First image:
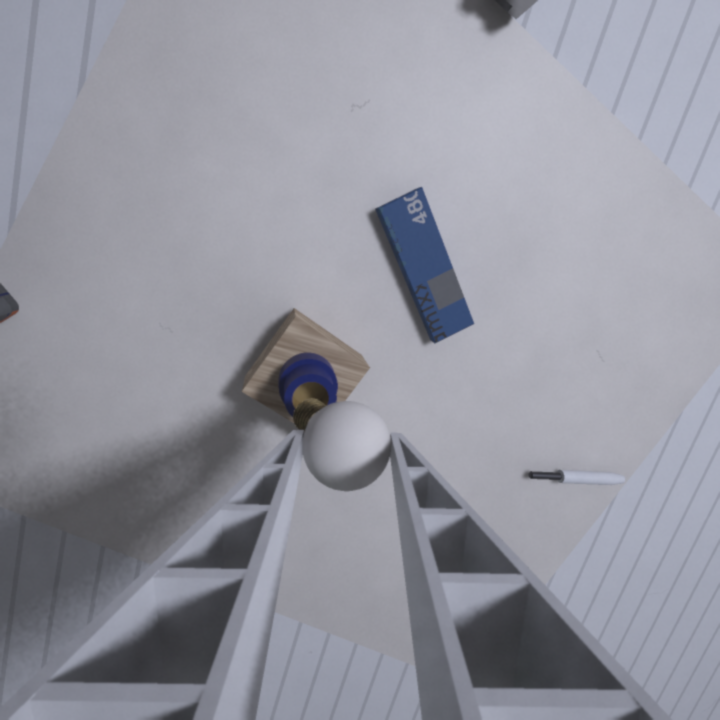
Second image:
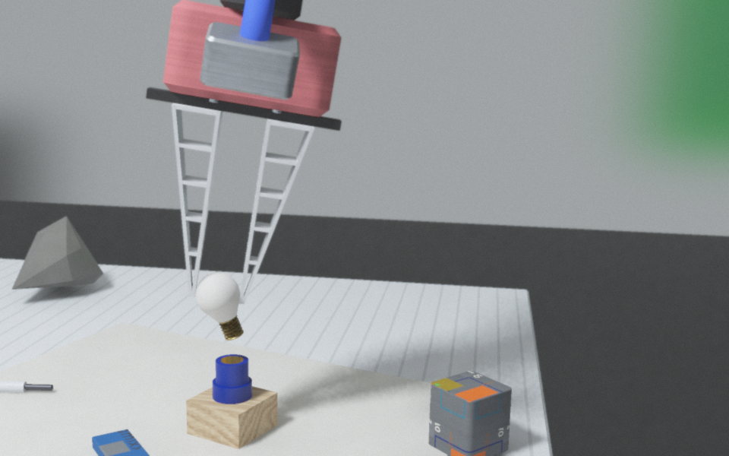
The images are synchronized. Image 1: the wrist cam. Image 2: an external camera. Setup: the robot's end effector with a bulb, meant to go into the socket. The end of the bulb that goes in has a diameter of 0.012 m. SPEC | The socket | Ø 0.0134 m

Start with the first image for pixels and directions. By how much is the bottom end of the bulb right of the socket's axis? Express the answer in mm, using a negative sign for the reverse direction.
-1.7

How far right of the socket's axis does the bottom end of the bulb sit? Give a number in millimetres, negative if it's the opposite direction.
-1.7

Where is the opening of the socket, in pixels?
(310, 399)

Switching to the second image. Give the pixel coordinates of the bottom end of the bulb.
(234, 336)

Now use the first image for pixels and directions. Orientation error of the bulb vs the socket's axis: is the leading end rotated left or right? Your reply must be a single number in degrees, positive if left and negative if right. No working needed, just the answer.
20.2

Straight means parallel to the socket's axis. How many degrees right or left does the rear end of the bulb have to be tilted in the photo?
20.2° left.

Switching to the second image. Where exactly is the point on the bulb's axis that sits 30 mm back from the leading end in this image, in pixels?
(215, 289)

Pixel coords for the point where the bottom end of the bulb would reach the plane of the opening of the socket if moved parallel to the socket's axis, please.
(234, 359)

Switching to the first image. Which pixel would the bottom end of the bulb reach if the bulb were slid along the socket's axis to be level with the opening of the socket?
(306, 399)

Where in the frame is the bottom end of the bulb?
(308, 414)

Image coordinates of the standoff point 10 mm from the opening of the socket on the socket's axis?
(312, 409)

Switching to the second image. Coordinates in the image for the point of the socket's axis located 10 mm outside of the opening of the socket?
(231, 343)

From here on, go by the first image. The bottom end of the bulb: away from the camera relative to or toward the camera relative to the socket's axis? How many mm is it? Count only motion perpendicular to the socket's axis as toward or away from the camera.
Toward, 0.3 mm

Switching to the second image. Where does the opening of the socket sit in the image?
(232, 359)
